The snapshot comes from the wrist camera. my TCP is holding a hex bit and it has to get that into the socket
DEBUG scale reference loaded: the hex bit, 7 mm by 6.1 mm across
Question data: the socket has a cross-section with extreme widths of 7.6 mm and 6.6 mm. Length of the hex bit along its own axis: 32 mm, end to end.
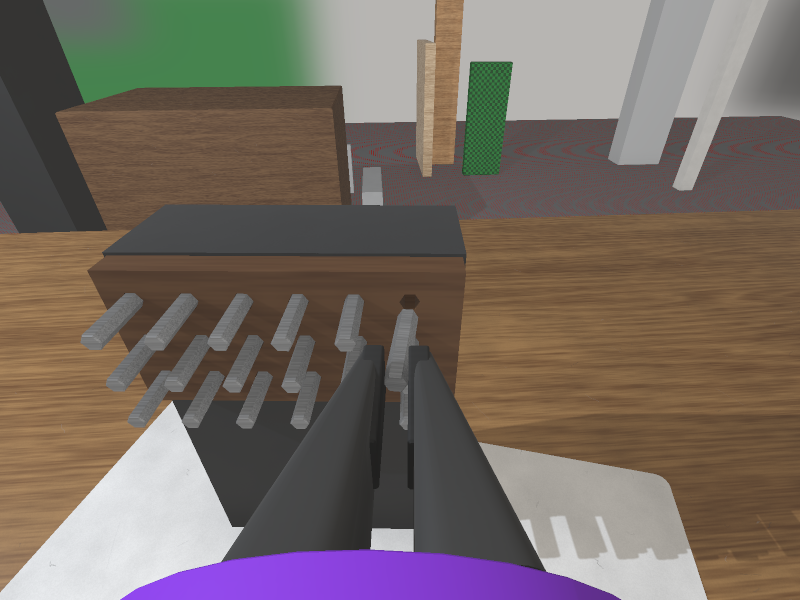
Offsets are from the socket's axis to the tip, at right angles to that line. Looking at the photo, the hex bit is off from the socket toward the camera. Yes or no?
Yes
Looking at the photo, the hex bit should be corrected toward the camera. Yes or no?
No
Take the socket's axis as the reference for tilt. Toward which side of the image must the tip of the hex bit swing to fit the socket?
Left
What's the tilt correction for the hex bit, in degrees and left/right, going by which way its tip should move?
6.0° left
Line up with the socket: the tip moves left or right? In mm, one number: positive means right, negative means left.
0.6
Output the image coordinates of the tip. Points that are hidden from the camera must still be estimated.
(408, 316)
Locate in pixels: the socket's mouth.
(409, 302)
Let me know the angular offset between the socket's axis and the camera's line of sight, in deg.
34.7 degrees
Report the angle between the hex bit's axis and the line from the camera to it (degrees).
36.9 degrees
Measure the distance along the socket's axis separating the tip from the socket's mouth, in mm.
9.2 mm
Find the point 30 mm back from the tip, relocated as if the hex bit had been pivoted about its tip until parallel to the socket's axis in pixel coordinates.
(407, 380)
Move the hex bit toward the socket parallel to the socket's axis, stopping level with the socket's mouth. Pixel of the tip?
(408, 300)
